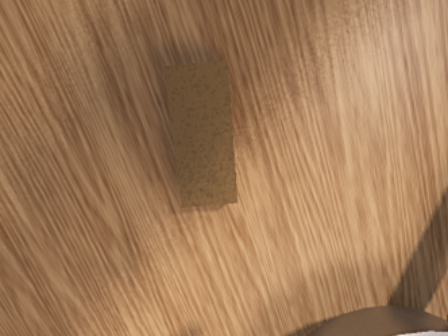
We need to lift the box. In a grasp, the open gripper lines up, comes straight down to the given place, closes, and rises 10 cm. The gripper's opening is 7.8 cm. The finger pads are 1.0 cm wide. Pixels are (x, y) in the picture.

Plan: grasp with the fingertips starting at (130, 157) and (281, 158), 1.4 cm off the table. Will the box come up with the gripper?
Yes.
